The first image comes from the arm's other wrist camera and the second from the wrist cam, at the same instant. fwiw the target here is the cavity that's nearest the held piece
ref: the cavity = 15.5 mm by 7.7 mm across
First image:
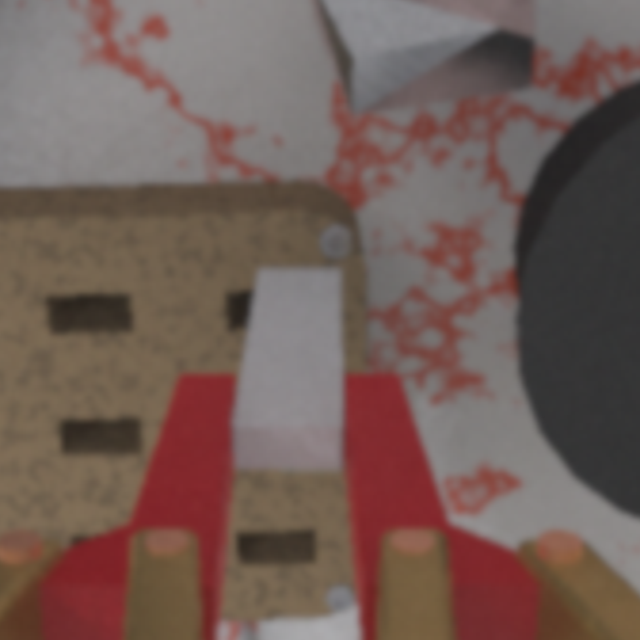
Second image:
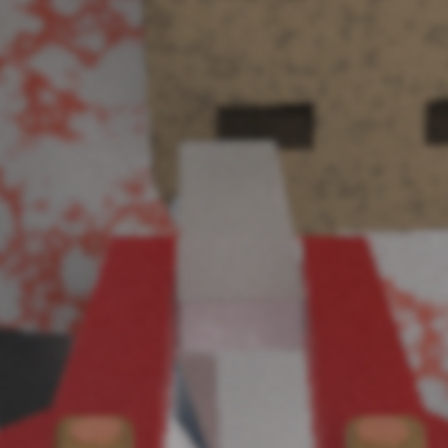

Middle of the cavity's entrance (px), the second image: [264, 127]
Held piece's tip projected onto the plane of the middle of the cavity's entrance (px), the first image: [299, 282]
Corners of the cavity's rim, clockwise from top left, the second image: [213, 105], [314, 102], [315, 149], [215, 152]
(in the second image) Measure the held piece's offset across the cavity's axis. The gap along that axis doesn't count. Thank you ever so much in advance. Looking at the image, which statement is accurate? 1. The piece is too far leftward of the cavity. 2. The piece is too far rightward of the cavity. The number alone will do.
1
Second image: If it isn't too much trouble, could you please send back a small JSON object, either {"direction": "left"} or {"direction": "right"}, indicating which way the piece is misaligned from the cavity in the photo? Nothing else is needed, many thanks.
{"direction": "left"}
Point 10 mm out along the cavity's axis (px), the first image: [266, 328]
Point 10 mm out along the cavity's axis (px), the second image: [266, 146]
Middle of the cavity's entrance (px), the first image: [267, 309]
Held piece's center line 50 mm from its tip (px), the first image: [291, 399]
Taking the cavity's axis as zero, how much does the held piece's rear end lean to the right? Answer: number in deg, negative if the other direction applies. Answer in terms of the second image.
1
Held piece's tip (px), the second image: [227, 163]
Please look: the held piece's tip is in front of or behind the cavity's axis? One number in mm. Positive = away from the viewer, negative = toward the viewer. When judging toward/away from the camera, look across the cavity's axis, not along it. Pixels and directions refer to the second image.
4.9
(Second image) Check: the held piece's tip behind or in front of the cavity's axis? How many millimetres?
Behind, 4.9 mm
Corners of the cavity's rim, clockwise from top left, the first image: [224, 290], [310, 288], [311, 328], [226, 330]
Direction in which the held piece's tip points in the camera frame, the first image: [0.03, -0.40, 0.92]
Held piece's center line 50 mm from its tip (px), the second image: [237, 277]
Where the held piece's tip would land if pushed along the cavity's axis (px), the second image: [227, 159]
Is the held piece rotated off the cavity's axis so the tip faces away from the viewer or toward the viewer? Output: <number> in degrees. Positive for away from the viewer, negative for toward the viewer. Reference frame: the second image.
1
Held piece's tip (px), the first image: [299, 286]
